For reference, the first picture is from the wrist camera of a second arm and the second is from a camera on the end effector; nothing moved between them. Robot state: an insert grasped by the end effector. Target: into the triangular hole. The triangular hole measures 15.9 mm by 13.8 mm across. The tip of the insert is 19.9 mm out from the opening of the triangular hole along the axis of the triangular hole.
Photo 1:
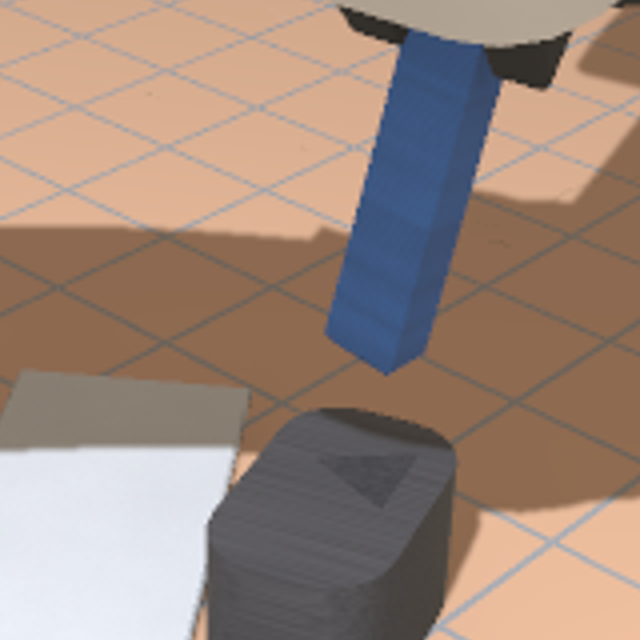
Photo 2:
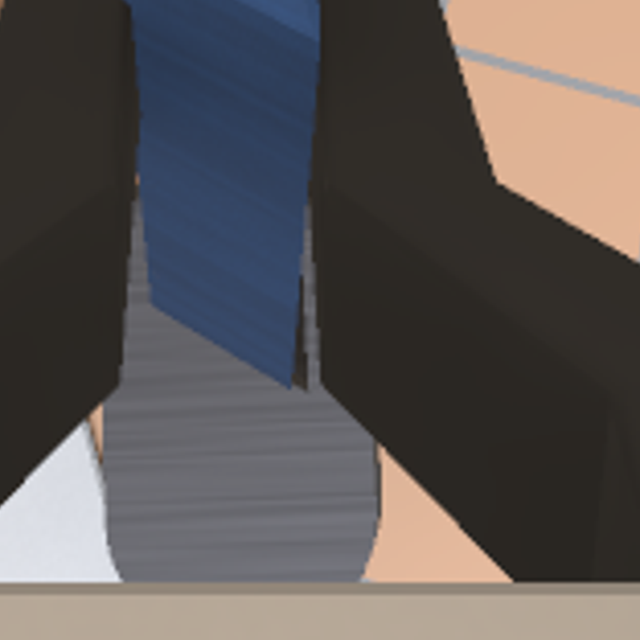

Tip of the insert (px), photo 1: (378, 358)
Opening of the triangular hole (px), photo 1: (371, 473)
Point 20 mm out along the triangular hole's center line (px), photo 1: (378, 358)
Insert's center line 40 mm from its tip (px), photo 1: (454, 84)
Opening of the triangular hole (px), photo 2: (261, 311)
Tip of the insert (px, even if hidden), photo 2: (242, 308)
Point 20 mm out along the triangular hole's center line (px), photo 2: (243, 307)
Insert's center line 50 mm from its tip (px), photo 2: (246, 73)
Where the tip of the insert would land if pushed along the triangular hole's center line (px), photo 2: (260, 312)
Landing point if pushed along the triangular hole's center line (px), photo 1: (371, 473)
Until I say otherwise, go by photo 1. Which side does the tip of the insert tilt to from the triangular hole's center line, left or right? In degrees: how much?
Left, 12°
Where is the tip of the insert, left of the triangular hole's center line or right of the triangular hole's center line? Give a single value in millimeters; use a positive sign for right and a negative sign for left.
-0.1
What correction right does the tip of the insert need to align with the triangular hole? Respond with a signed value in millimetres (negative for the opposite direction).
0.1
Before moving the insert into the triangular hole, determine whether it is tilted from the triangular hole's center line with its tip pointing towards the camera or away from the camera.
Towards
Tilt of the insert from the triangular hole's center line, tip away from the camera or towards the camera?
Towards
